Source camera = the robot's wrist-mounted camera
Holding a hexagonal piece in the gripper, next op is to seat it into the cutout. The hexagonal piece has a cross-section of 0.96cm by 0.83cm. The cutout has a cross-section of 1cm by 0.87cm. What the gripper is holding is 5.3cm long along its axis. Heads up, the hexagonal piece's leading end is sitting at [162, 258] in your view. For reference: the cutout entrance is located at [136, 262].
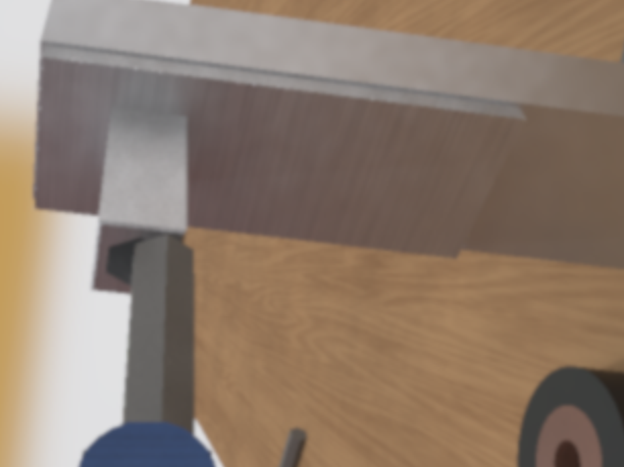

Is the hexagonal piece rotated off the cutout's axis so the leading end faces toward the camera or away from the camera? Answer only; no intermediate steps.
Toward
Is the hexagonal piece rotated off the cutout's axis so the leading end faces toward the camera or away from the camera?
Toward
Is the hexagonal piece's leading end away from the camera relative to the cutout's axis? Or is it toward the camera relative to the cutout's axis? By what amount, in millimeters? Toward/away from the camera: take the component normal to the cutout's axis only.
Toward, 1.5 mm
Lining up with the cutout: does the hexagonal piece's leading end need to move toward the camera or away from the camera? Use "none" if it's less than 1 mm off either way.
Away
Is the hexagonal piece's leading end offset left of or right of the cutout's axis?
Right
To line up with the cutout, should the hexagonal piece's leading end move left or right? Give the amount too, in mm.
Left, 3.8 mm
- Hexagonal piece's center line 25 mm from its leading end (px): [158, 403]
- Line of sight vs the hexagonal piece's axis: 45.2 degrees
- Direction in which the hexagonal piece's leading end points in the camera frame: [0.04, -0.70, 0.71]
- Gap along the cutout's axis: 0.4 mm
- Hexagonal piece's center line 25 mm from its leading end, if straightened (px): [159, 395]
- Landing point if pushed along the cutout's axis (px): [163, 256]
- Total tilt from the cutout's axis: 3.4 degrees
